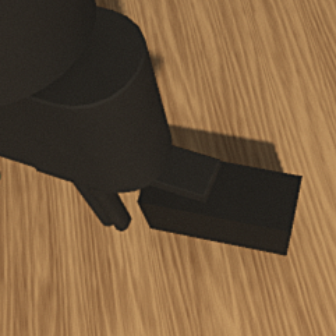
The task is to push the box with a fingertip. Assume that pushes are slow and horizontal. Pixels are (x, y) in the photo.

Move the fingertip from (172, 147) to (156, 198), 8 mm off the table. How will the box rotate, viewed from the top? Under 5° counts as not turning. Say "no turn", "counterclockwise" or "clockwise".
counterclockwise
